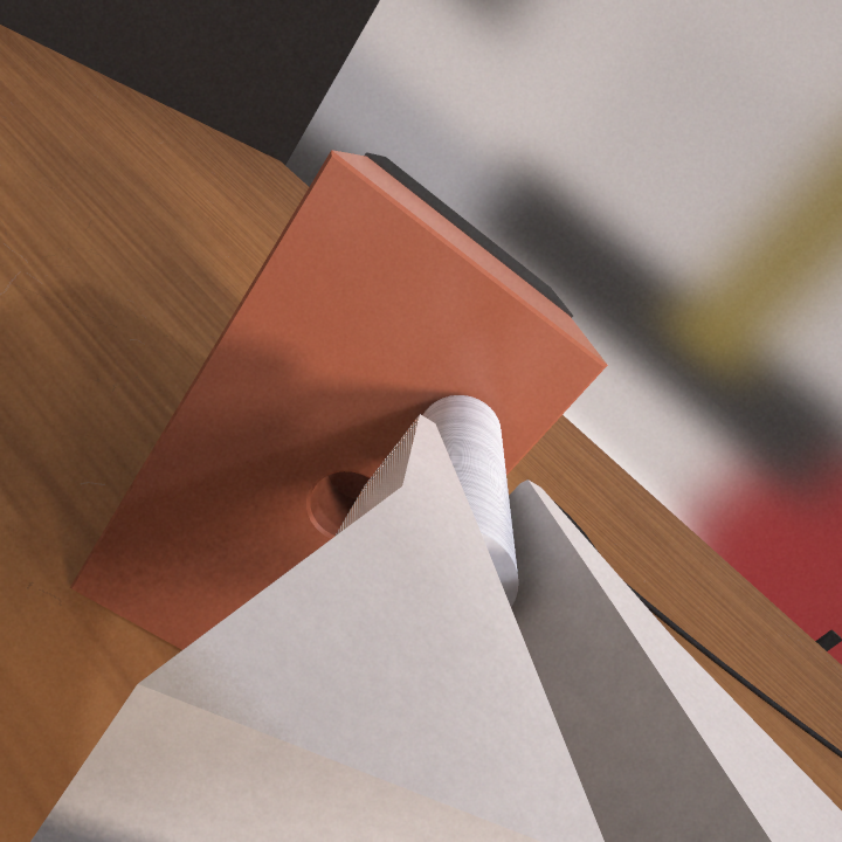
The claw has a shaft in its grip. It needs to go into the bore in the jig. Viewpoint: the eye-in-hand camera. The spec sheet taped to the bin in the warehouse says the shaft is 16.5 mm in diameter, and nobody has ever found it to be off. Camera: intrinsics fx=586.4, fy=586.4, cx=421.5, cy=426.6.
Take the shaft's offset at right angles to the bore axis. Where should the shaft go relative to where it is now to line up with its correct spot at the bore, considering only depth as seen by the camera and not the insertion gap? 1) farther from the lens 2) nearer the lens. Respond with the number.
1
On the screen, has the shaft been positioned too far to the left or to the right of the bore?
It has been positioned too far to the right.
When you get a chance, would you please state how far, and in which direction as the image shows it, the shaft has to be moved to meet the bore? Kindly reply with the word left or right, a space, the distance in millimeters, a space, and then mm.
left 19.6 mm
